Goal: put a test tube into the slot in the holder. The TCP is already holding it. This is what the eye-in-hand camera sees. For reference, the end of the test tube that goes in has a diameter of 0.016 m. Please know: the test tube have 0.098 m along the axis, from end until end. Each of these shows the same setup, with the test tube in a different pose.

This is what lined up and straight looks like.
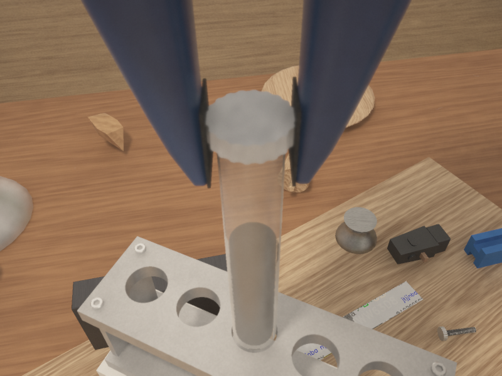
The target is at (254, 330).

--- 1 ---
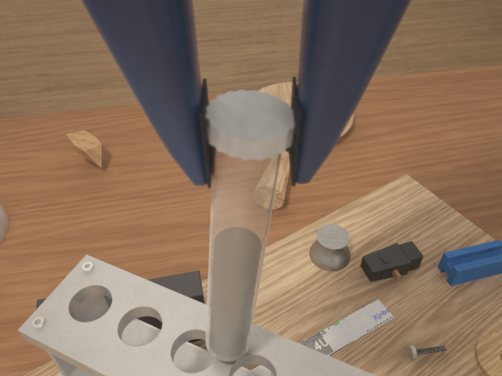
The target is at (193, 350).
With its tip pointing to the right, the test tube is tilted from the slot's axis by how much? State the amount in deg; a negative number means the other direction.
-5.9

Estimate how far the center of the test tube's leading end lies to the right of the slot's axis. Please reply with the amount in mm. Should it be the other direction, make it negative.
12
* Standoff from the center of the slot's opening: 4 mm

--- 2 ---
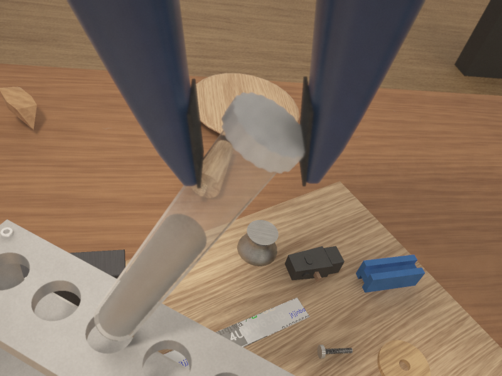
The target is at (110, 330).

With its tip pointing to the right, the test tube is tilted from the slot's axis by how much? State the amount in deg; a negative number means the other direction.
-20.7

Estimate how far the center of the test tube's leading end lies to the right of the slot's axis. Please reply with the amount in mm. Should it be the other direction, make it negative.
2
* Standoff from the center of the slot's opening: 8 mm

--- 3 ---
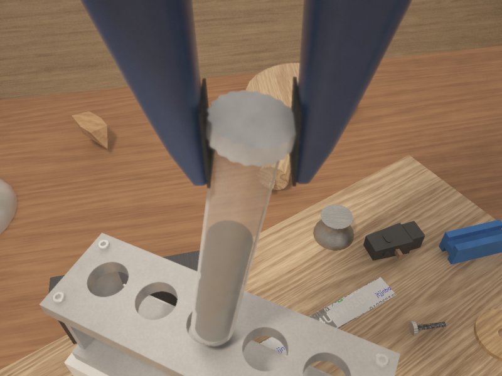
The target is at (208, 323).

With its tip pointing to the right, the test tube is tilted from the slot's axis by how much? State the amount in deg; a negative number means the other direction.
-9.2

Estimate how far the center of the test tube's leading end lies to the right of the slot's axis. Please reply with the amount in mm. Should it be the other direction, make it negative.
1
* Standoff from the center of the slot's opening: 5 mm

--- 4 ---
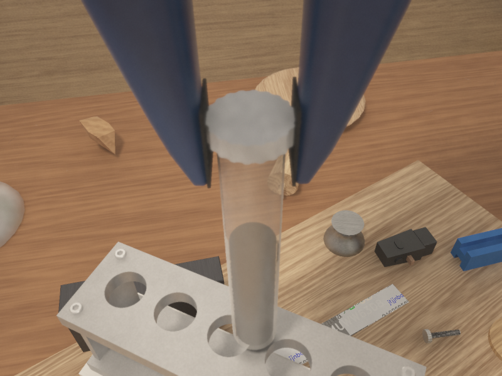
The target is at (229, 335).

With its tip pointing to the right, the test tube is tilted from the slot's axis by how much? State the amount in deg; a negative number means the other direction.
0.0

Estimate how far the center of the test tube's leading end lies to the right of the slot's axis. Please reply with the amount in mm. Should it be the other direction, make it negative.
9
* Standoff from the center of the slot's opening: 4 mm

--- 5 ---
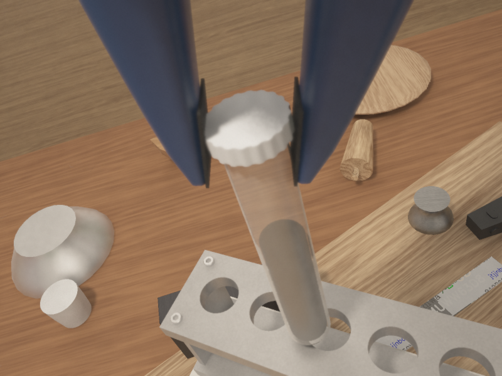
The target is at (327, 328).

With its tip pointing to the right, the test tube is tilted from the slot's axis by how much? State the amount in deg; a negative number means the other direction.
0.0

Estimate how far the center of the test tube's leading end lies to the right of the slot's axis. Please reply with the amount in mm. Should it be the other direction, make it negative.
-6
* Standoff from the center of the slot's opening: 5 mm

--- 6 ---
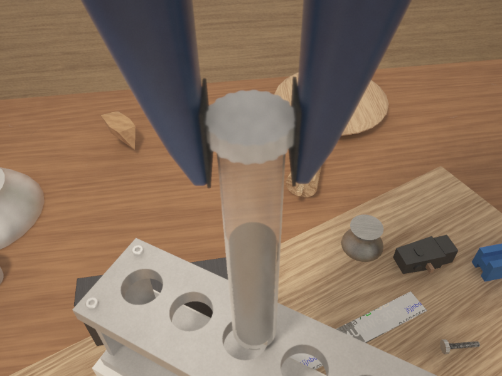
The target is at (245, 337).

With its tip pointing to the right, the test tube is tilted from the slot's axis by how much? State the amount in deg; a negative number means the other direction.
0.0

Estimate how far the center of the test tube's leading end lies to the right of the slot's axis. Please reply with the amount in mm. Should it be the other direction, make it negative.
4
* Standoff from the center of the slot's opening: 2 mm

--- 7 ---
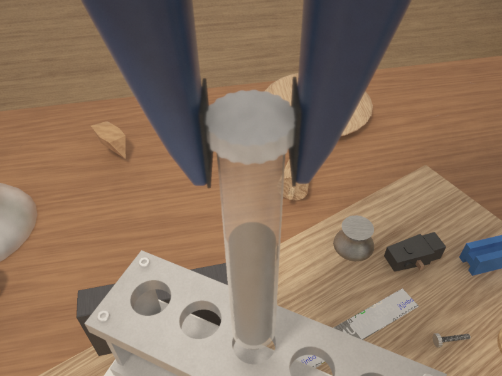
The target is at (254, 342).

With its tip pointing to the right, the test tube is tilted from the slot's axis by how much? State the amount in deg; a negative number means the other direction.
-0.2

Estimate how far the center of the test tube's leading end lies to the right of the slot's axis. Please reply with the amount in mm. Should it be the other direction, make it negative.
0
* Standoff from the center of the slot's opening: 11 mm
